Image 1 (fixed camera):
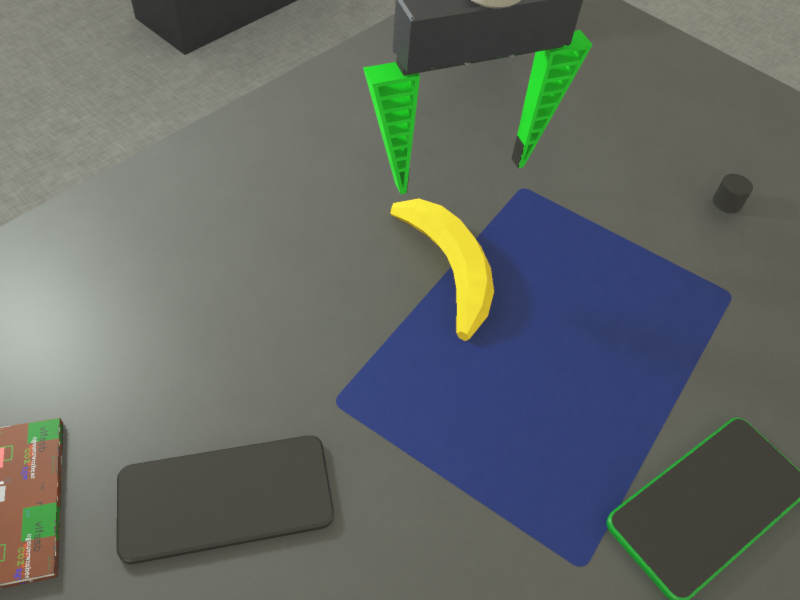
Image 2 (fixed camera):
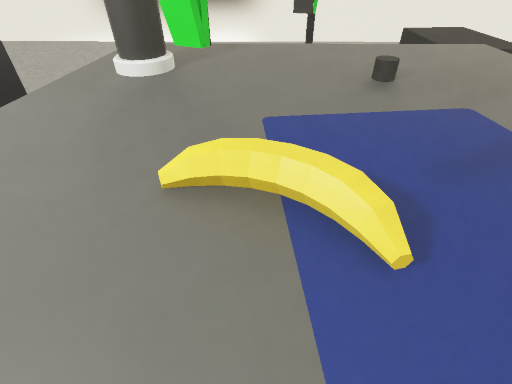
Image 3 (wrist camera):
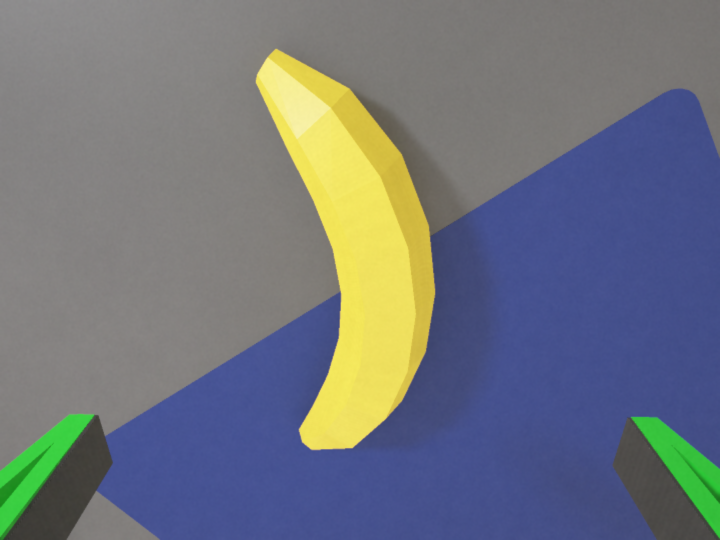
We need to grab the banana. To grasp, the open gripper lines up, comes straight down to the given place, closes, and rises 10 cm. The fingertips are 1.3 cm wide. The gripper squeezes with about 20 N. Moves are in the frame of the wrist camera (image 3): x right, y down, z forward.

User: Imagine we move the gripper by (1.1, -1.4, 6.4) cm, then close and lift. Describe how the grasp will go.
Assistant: The fingers miss it, and close on air.
